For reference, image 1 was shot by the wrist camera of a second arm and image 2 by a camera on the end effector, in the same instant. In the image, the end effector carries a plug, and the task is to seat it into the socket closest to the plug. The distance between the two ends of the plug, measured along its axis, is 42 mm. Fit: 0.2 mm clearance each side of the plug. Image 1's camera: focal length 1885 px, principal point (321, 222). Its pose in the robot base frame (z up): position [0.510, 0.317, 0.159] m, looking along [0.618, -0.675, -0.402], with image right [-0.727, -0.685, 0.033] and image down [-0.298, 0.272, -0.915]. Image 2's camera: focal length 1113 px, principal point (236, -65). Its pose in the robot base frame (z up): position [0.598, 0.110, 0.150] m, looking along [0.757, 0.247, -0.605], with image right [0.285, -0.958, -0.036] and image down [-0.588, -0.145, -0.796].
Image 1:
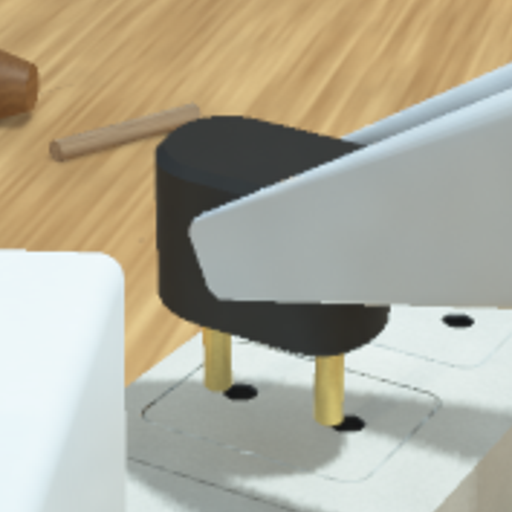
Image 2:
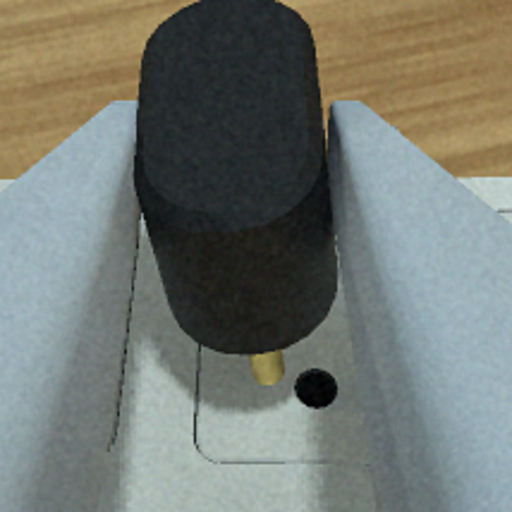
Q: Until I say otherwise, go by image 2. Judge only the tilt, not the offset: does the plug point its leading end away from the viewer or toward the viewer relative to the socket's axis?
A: away

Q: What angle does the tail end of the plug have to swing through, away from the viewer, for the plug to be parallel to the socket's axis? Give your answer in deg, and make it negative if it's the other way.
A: +2

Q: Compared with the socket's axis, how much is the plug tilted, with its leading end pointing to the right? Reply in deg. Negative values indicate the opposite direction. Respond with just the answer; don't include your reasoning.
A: +5

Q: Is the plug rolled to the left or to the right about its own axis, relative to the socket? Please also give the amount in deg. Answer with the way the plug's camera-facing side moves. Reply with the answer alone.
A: right, 1 deg
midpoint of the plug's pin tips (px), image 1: (272, 402)
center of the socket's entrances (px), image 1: (293, 407)
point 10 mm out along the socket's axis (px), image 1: (294, 350)
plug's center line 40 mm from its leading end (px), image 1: (273, 169)
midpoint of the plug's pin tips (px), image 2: (267, 306)
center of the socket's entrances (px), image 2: (313, 324)
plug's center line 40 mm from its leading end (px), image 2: (228, 106)
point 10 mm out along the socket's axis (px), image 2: (314, 279)
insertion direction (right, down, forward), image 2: [0.04, 0.80, 0.60]
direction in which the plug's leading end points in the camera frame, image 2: [0.13, 0.77, 0.62]
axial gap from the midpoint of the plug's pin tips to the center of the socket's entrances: 3.8 mm
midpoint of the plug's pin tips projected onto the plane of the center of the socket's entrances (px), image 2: (267, 322)
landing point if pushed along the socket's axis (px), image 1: (271, 424)
